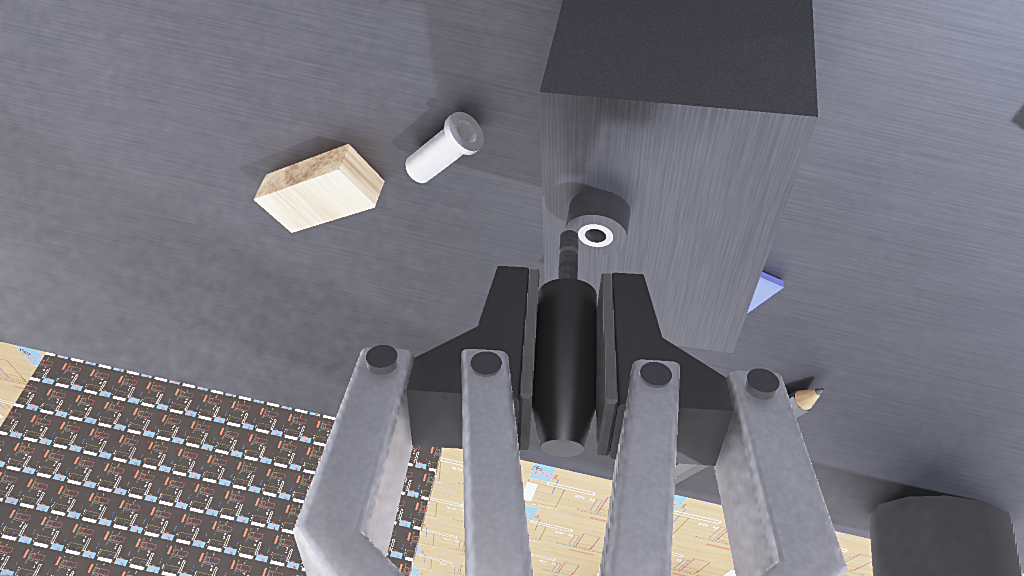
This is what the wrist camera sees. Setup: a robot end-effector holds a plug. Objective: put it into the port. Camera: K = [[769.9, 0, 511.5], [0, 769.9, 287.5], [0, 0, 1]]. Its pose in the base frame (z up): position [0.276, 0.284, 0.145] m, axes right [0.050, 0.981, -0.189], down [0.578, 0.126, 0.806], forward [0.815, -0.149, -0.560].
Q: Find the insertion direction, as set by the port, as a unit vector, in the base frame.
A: [0.00, 0.00, -1.00]
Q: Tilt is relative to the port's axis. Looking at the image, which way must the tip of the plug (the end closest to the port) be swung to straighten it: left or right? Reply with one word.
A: right
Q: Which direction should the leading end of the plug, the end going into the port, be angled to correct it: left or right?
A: right
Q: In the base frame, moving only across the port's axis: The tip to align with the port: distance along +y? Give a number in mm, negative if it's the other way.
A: 4.8
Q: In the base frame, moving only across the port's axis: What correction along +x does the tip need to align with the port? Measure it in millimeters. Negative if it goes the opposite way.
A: 2.4
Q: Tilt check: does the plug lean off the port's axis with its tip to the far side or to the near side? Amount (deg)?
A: 0 degrees
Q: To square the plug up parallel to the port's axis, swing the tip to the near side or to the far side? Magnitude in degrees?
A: 0 degrees
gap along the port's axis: 2.3 mm
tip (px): [569, 233]
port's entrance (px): [595, 235]
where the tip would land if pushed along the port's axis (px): [571, 224]
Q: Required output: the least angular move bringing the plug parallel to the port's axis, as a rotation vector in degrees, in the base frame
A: [7, -1, 0]
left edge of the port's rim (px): [584, 233]
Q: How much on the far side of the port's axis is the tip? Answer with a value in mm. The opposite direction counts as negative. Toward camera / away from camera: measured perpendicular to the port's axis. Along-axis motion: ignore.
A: -2.0
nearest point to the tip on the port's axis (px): [594, 244]
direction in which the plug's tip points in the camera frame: [0.07, -0.82, 0.57]
